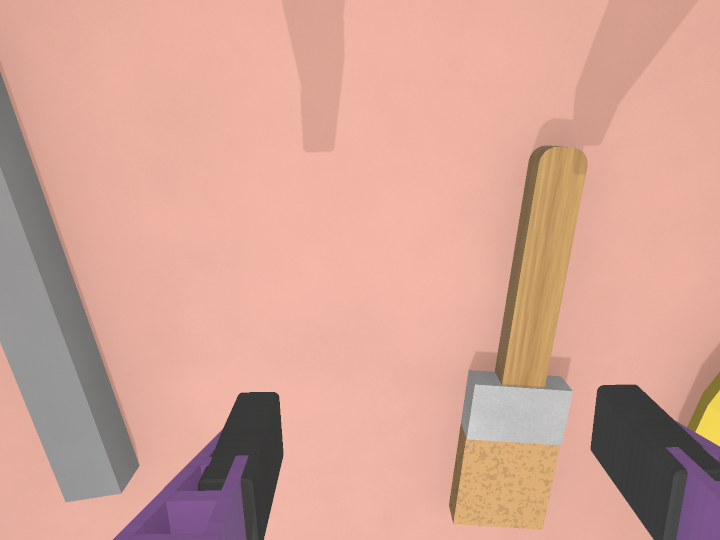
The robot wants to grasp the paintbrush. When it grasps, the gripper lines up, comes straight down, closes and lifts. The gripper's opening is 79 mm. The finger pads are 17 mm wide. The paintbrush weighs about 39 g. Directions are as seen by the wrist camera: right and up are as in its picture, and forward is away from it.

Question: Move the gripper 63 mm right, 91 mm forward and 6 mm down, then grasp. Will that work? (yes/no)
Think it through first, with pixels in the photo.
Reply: Open fingertips: (459, 374) and (643, 370)
Their height above the table: 3 mm
Way in: clear.
The fingers overlap it by 10 mm from their tips.
Width at the pads: 40 mm
Once gripped, the pads press on it head-on.
Weight: about 39 g
Center of mass: (518, 382), 1 mm horizontally from the middle of where it's gripped
The pads can hold that.
Answer: yes

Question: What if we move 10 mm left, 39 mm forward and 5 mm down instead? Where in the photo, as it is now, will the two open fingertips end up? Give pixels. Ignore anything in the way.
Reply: (270, 403) and (509, 398)

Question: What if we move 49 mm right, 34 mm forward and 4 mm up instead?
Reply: (450, 381) and (696, 376)

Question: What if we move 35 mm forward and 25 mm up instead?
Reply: (298, 314) and (543, 309)

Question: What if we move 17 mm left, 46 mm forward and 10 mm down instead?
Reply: (254, 412) and (483, 407)
